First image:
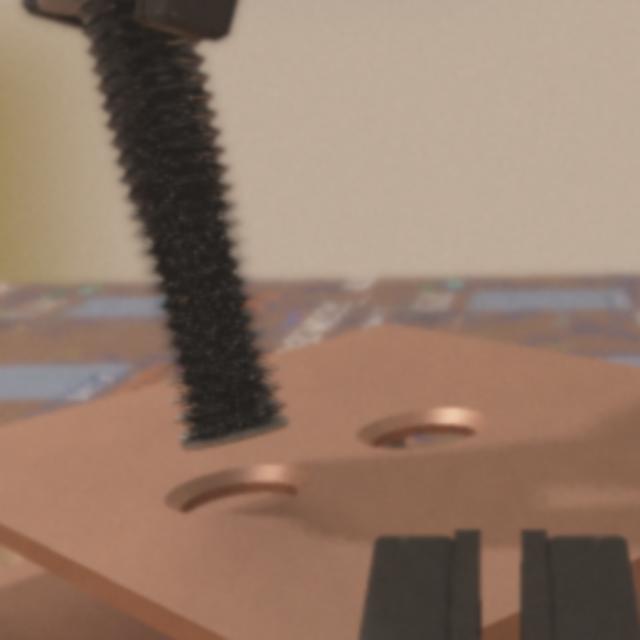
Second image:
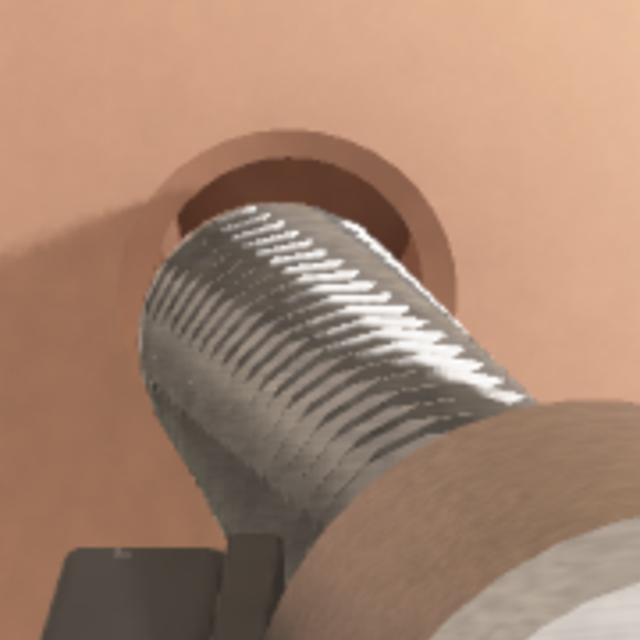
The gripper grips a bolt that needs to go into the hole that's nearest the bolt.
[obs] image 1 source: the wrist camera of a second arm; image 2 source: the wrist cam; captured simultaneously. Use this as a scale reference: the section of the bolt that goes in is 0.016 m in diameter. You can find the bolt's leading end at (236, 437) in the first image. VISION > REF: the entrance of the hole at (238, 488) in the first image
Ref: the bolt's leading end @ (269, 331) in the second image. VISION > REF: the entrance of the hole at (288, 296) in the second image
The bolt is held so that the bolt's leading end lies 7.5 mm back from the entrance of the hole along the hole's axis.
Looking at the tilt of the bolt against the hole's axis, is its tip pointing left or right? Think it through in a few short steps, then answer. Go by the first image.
Tip at (236, 437)
50 mm back along its center line: (153, 81)
If it were straight, that would be at (186, 72)
The difference has a component of 34.6 px left
At about 7.63 px/mm, that's 34.6 / 7.63 = 4.5 mm
Its rear end leans asin(4.5 / 50) = 5° that way, so its tip points right
Final answer: right
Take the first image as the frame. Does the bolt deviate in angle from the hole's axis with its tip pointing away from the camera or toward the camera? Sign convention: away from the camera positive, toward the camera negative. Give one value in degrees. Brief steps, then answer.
If it were straight, the bolt would be seen about 74° from end-on
It's seen about 85° from end-on
Its rear end leans 85 - 74 = 11° away from the camera, so its tip points toward the camera
Final answer: -11
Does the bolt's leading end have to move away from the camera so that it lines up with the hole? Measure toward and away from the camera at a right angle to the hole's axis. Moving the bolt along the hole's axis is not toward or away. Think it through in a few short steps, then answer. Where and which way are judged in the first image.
The first image: tip at (236, 437), hole at (238, 488)
The second image: tip at (269, 331), hole at (288, 296)
Let g be the gap along the axis, d the offset away from the first image's camera, and s the offset to the right in the first image
s ≈ 0.8 mm
In the first image it looks 7.0 mm out along the axis: 0.95 g + 0.3 d = 7.0
In the second image it looks -0.9 mm across the axis (right is positive): 0.92 d - 0.4 s = -0.9
Solving: g = 7.6 mm, d = -0.6 mm
Final answer: yes
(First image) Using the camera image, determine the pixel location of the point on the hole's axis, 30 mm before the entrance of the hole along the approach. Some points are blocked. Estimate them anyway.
(208, 277)
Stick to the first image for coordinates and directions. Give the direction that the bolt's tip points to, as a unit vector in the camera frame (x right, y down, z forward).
[0.22, 0.97, 0.03]
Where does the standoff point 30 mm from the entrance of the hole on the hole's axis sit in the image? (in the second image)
(276, 427)
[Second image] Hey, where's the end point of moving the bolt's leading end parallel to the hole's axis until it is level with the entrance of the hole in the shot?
(273, 302)
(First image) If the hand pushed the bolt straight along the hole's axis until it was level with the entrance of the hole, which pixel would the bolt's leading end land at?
(244, 489)
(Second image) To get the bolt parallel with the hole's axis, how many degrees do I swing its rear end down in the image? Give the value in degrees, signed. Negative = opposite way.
-1
